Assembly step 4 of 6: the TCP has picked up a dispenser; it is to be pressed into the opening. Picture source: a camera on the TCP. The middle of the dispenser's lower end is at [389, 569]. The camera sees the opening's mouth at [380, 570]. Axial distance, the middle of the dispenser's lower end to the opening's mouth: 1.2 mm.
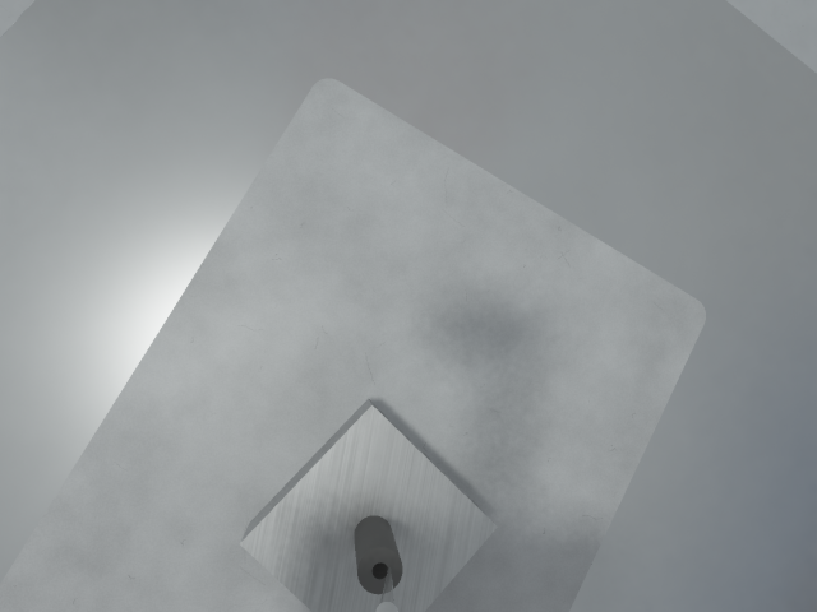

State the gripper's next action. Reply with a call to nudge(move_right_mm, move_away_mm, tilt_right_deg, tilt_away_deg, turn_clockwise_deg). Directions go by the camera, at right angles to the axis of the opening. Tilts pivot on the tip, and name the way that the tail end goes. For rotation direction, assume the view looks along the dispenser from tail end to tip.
nudge(-3.9, 0.2, 8, -2, 0)
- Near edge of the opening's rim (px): [378, 562]
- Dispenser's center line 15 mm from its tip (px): [388, 588]
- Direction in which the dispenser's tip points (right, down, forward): [-0.01, 0.00, 1.00]
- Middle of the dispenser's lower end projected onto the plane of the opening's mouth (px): [389, 567]
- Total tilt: 9°
